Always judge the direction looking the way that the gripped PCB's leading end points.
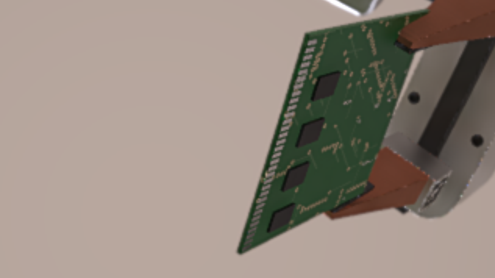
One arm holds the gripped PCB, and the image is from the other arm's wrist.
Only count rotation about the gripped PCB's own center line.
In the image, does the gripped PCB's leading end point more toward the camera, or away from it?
toward
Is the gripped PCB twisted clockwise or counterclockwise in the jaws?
clockwise
